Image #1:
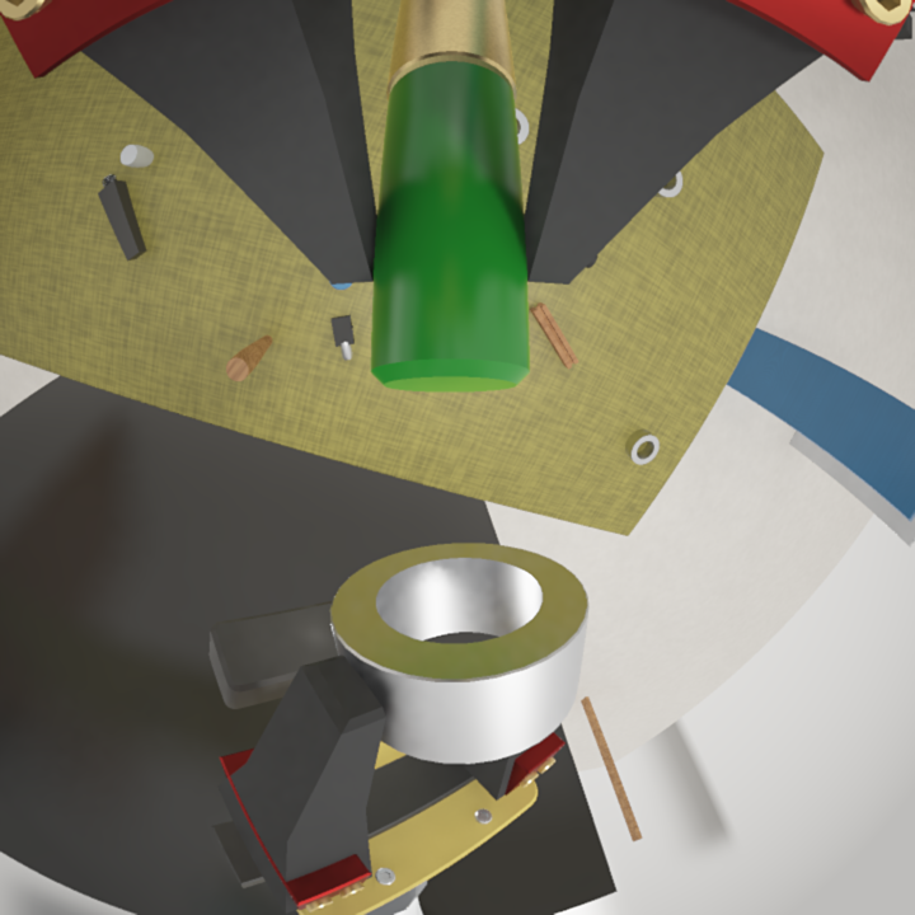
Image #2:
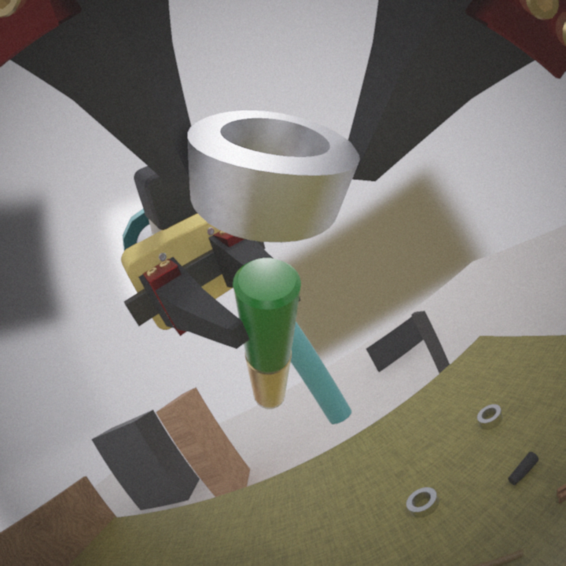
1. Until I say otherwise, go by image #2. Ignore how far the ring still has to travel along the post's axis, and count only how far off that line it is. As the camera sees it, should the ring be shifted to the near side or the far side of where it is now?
the near side
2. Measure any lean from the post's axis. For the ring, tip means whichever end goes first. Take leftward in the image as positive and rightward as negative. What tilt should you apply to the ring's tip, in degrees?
-7°
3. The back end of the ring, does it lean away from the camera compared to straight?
No
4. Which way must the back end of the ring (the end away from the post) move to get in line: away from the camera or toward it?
Away from the camera
